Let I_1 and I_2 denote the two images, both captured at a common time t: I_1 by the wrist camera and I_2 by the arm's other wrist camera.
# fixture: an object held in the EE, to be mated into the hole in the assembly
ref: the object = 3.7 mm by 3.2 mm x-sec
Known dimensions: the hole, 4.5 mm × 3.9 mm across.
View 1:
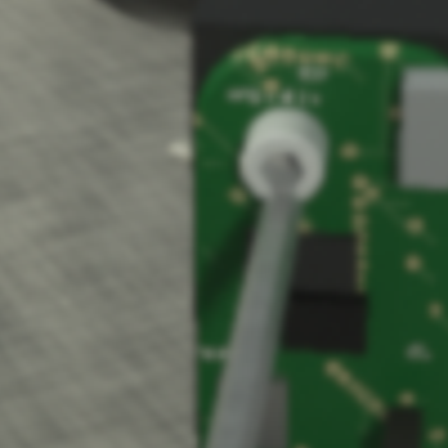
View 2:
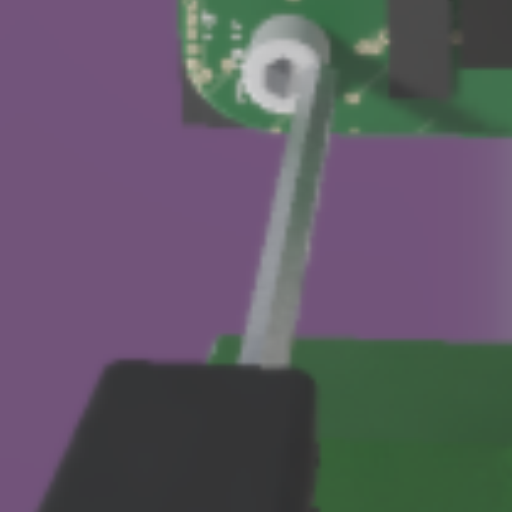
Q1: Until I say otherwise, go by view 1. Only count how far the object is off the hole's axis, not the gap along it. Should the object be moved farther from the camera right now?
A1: No
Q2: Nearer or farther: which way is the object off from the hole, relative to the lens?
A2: Farther
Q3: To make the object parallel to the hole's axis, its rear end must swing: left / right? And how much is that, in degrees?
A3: 0°
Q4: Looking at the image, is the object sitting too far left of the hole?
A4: No
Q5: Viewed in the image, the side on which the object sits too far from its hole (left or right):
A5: Right
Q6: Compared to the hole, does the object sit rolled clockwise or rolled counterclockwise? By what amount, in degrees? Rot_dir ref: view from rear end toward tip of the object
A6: Can't tell exactly from this view: somewhere between 19° clockwise and 11° counterclockwise. A closer look or another angle would help.
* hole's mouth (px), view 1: (281,170)
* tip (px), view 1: (283,203)
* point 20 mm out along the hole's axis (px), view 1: (257,279)
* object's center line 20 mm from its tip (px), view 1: (259,315)
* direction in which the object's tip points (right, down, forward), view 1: [0.07, -0.31, 0.95]
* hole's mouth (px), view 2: (283,78)
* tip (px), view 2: (320,77)
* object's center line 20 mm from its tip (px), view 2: (297,193)
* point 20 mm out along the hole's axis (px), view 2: (256,194)
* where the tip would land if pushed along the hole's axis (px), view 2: (320,76)
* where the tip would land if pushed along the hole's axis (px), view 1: (284,202)
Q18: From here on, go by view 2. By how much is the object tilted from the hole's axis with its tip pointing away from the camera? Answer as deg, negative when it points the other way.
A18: 0
